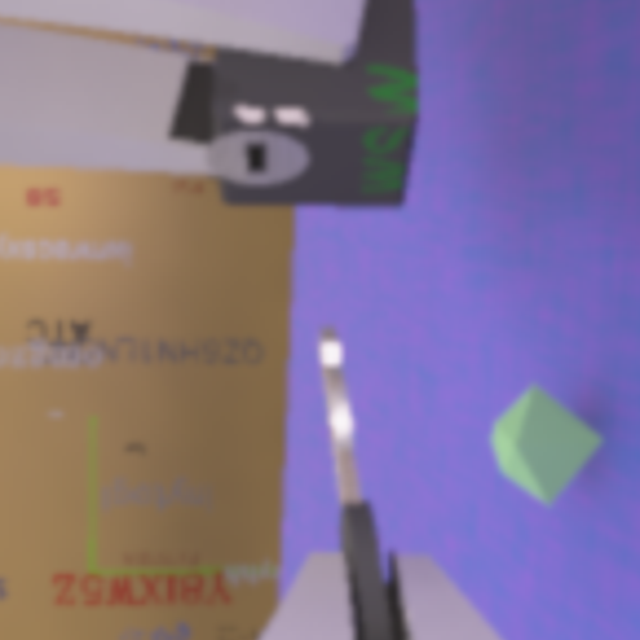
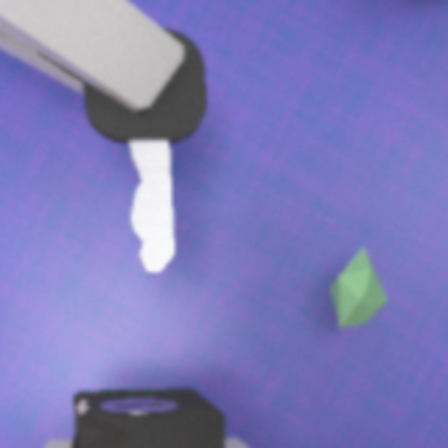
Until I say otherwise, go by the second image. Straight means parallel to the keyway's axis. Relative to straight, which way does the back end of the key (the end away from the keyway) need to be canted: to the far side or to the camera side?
Camera side
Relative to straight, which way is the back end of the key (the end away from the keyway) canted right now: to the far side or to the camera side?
Far side
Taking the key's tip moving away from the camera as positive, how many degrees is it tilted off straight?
-8°
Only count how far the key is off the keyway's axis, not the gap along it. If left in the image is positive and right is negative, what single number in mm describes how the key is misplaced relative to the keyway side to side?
-2.5 mm
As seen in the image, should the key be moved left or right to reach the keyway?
Left
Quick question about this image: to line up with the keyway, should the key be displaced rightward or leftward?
It should be displaced leftward.
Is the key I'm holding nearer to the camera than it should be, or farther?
It's farther than it should be.
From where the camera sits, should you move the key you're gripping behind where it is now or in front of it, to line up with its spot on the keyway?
In front
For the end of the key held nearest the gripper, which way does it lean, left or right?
left
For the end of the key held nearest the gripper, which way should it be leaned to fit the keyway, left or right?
right
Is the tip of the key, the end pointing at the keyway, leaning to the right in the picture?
Yes
